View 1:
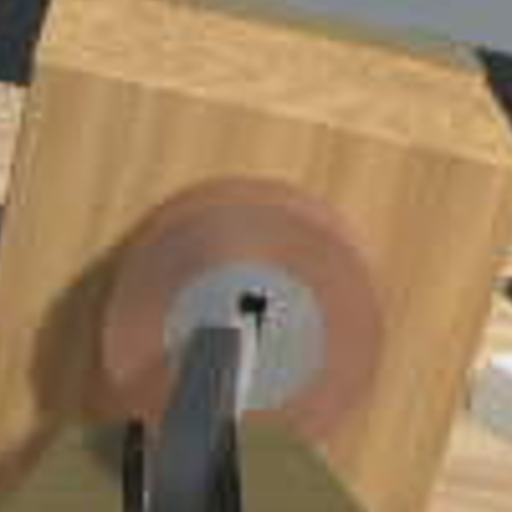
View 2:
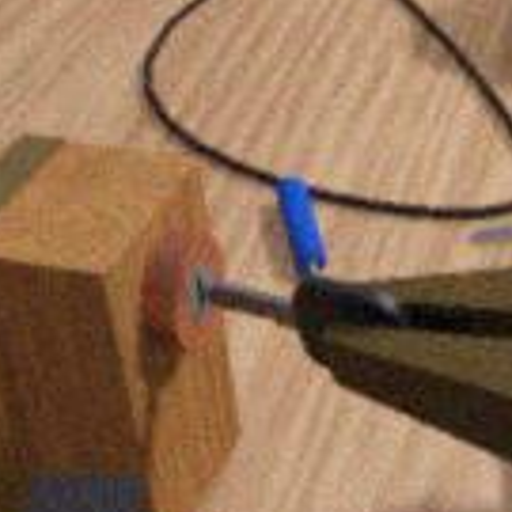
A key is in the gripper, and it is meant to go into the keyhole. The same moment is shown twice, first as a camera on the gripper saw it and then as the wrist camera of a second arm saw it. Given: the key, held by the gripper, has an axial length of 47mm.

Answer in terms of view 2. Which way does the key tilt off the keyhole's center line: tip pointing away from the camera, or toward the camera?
away
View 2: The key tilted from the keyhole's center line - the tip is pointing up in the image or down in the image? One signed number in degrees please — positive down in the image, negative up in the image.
-5
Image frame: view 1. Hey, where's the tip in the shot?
(243, 345)
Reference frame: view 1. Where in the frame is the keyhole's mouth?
(244, 337)
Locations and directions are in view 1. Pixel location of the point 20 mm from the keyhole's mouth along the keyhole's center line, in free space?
(252, 439)
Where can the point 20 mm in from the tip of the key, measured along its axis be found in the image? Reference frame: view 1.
(215, 441)
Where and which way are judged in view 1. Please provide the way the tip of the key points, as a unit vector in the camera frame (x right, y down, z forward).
[0.15, -0.42, 0.90]
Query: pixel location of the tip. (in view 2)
(208, 294)
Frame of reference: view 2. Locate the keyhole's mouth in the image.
(200, 292)
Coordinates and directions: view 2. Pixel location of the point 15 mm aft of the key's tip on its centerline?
(270, 310)
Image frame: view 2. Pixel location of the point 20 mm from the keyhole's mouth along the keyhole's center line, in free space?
(289, 306)
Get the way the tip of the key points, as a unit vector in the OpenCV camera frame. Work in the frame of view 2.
[-0.89, -0.26, 0.37]
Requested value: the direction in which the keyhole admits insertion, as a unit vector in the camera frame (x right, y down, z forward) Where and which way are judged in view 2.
[-0.94, -0.17, 0.28]
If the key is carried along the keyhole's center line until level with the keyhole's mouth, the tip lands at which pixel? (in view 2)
(200, 292)
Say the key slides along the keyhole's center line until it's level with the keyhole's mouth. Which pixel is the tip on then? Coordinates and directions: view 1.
(243, 337)
